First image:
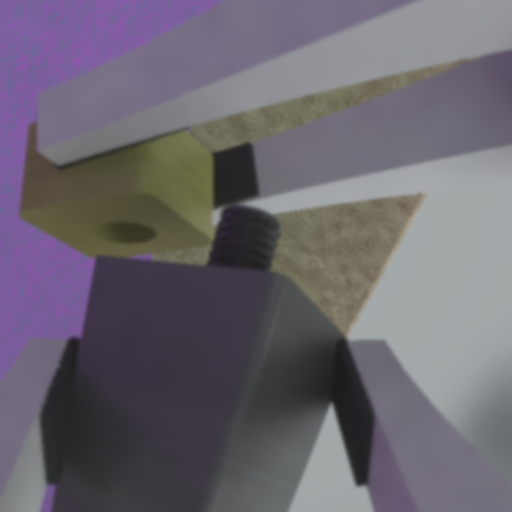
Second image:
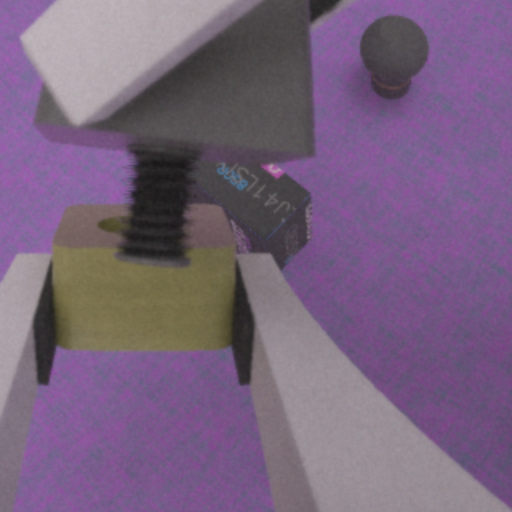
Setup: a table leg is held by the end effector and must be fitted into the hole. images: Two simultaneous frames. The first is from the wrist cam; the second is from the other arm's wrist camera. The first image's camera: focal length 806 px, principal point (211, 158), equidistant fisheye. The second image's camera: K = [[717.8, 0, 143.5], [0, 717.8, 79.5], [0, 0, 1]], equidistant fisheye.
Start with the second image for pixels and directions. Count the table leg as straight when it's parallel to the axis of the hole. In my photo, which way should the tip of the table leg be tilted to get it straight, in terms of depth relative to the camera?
Away from the camera
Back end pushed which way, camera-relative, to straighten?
Toward the camera.
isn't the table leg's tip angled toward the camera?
yes
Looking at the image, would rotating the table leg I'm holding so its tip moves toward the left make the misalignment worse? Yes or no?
Yes
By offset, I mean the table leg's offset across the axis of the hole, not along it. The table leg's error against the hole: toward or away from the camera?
Toward
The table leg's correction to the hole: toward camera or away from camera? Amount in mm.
Away from camera, 24.1 mm.
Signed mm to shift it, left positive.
2.8 mm
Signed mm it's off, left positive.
-2.8 mm
